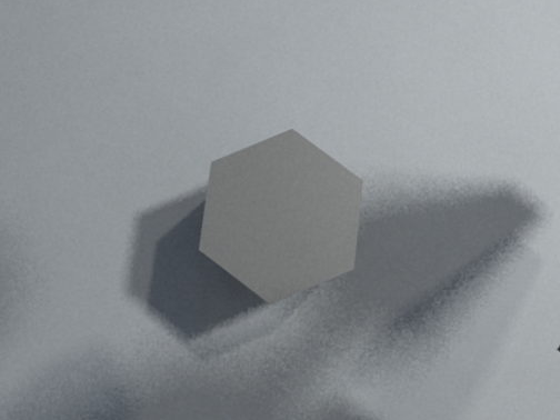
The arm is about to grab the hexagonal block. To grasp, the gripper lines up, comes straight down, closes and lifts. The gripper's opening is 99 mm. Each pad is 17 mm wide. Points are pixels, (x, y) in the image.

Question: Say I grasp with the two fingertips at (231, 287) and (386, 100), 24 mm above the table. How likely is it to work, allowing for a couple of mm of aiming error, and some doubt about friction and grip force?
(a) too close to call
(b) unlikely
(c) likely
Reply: c
